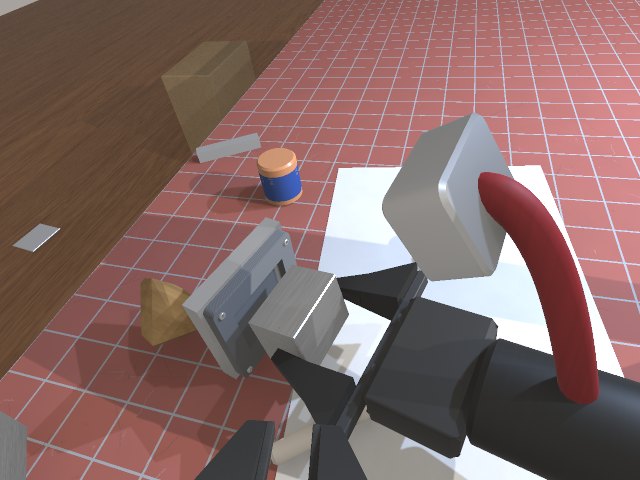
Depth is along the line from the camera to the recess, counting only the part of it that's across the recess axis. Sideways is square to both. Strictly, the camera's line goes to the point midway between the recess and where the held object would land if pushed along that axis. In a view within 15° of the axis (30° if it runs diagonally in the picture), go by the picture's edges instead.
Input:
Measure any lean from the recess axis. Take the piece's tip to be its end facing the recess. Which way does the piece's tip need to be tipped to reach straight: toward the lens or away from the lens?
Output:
Toward the lens, by 8.3°.
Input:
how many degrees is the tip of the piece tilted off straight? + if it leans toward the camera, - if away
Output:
-8.3°
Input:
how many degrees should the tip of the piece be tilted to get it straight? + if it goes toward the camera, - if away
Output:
+8.3°
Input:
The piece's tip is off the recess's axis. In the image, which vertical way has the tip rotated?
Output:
Down
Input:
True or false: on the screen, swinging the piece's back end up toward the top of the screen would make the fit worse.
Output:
True
